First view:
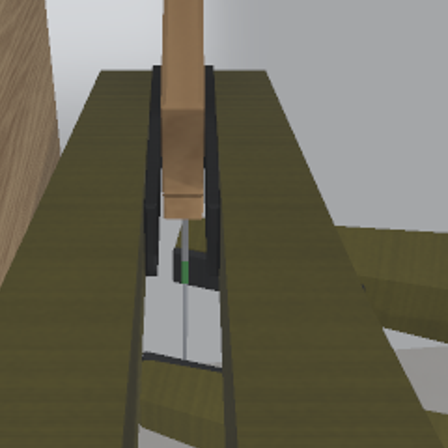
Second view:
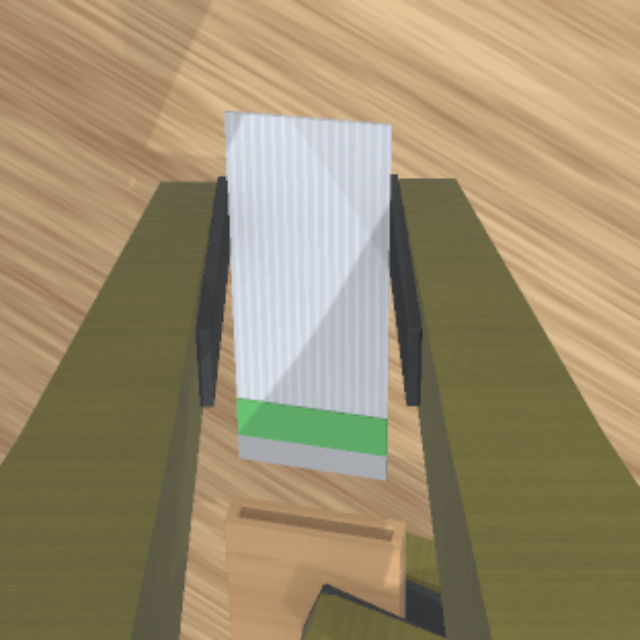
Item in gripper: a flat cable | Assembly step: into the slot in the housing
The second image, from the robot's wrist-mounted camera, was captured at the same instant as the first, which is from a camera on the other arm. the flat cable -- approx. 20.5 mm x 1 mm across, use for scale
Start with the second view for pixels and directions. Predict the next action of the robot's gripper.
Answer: It's lined up and straight, so slide it straight in.
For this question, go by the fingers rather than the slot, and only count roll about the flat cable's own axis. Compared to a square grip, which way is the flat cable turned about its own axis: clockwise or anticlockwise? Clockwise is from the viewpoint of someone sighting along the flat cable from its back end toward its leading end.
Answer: Clockwise
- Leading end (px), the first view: (185, 189)
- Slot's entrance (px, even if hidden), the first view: (183, 149)
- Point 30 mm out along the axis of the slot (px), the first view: (183, 263)
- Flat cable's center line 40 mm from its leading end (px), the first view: (185, 328)
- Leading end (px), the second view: (312, 466)
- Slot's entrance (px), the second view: (314, 521)
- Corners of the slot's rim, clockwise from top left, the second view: (242, 504), (392, 528), (389, 539), (237, 515)
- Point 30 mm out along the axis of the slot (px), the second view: (309, 341)
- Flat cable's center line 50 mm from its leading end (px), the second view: (306, 134)
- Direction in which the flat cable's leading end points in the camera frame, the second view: [0.03, 0.92, 0.39]
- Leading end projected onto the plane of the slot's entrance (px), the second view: (313, 523)
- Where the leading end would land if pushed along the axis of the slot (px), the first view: (185, 149)
